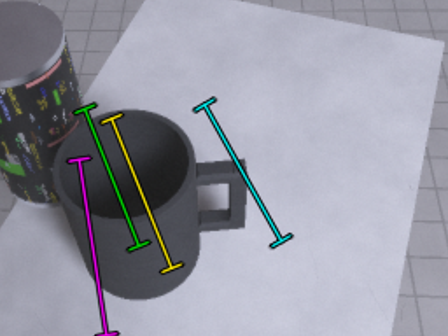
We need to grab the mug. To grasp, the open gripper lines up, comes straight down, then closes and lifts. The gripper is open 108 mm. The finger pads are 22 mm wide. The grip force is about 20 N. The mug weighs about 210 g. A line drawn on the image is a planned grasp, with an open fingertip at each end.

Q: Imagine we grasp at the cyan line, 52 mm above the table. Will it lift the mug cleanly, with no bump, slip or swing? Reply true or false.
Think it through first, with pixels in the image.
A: Open fingertips: [204, 104] and [281, 241]
Way in: clear.
The fingers overlap it by 25 mm from their tips.
Width at the pads: 12 mm
Once gripped, the pads press on it head-on.
Weight: about 210 g
Center of mass: [145, 212], 56 mm horizontally from the middle of where it's gripped
The pads can hold that.
Answer: true
